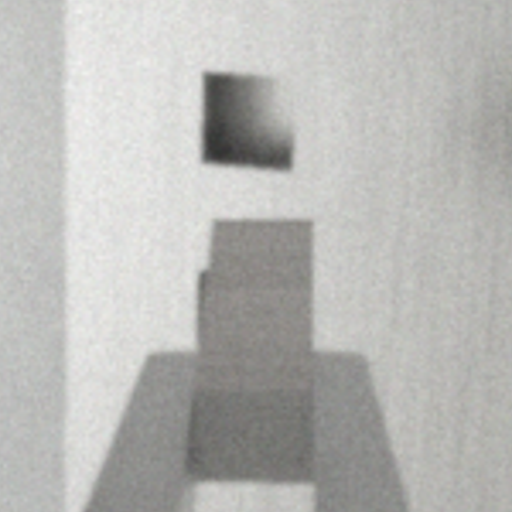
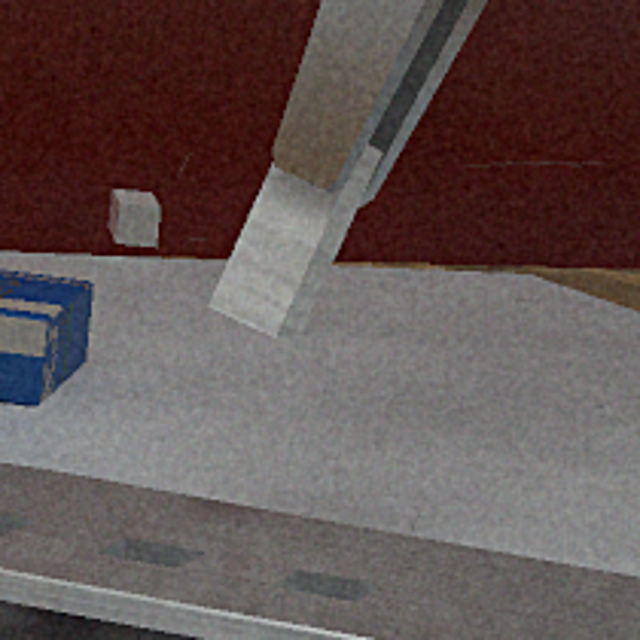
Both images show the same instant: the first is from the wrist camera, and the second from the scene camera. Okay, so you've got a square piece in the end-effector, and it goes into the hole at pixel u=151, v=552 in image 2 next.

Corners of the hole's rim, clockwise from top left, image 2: (94, 553), (126, 537), (207, 552), (176, 568)
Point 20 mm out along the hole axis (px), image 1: (194, 165)

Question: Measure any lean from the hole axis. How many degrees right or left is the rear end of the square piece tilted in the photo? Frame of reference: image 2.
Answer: 18.0° right.

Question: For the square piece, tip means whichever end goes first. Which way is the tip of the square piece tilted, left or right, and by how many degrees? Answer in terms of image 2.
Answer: Left, 18.0 degrees
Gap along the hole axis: 27.1 mm
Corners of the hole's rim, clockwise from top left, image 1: (201, 70), (297, 77), (293, 173), (199, 164)
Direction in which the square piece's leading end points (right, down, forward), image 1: [-0.01, -0.46, 0.89]
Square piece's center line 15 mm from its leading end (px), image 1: (258, 360)
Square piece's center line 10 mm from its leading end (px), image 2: (287, 248)
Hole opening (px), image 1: (247, 121)
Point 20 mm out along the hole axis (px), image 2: (169, 385)
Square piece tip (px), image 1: (263, 261)

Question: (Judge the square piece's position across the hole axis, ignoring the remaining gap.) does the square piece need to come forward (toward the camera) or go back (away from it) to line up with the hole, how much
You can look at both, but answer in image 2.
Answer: forward, 6.0 mm

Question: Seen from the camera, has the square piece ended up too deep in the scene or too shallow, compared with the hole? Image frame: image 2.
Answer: Too deep

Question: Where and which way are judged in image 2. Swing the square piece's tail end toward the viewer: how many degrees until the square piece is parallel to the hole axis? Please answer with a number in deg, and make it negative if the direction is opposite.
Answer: +7.0

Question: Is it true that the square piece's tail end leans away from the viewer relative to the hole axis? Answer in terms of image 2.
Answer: Yes
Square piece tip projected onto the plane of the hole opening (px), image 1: (325, 187)
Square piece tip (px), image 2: (252, 325)
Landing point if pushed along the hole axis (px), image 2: (227, 549)

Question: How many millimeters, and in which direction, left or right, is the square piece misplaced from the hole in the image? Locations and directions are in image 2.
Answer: 8.8 mm, right

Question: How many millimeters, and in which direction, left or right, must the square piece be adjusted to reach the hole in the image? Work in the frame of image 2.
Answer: 8.8 mm, left
